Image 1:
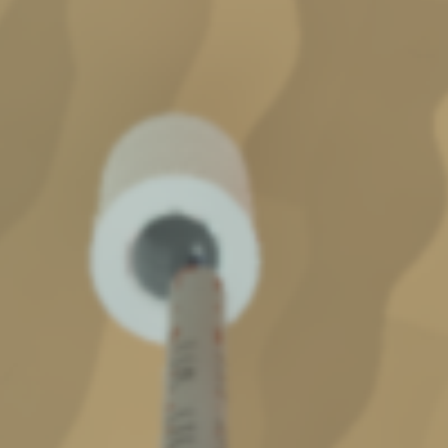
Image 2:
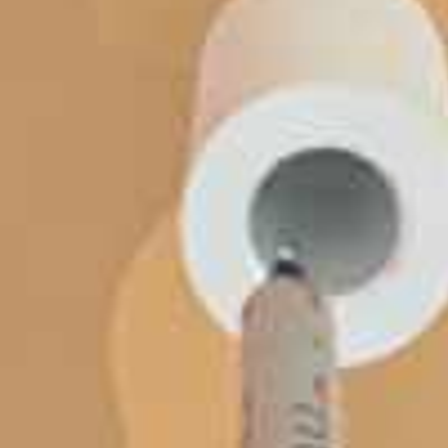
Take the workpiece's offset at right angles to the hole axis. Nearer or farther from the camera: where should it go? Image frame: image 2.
nearer
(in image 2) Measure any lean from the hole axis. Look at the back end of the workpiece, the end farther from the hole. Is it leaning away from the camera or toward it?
Toward it
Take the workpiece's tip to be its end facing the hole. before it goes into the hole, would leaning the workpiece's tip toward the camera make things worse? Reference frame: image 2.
no
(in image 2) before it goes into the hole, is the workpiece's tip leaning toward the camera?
no
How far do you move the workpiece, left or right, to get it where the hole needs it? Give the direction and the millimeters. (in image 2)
3.4 mm right
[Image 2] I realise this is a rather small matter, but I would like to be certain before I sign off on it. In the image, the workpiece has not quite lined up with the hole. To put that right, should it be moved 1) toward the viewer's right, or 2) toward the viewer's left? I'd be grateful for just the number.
1
